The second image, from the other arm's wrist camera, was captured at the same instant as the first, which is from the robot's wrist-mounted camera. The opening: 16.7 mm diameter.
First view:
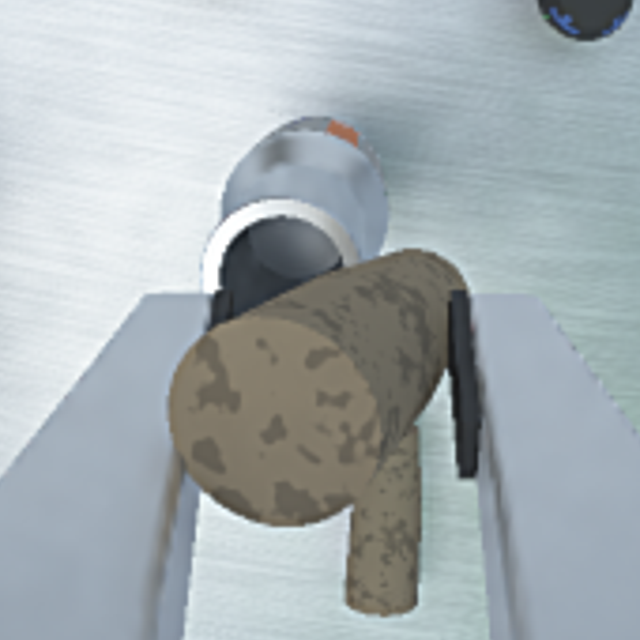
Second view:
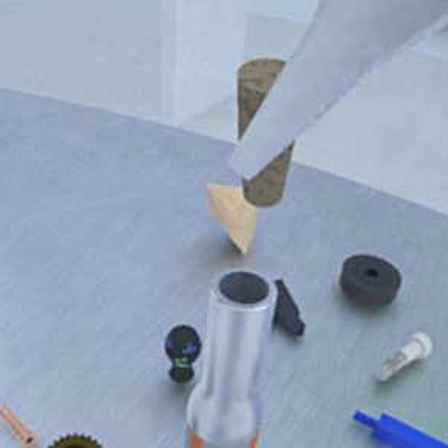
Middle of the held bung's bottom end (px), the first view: (415, 304)
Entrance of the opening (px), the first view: (281, 277)
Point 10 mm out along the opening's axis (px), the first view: (276, 291)
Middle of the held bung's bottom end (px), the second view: (262, 193)
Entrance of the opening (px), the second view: (244, 287)
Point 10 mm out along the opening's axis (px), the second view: (247, 262)
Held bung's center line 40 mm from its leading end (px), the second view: (269, 89)
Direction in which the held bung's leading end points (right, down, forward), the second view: [0.08, 0.53, 0.84]
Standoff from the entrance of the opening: 26.0 mm
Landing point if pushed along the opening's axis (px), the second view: (253, 258)
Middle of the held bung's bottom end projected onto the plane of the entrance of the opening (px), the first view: (406, 265)

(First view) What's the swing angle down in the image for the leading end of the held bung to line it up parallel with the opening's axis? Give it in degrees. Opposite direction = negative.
1

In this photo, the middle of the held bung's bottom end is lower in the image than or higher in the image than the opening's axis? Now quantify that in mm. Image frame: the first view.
Higher, 1.7 mm

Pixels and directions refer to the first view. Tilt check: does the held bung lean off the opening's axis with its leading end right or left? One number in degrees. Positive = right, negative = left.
17

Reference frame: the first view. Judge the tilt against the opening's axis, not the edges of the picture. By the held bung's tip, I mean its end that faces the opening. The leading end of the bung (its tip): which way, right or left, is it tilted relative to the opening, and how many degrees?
Right, 17°

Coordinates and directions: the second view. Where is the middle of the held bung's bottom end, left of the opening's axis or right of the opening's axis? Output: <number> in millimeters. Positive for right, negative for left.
1.8
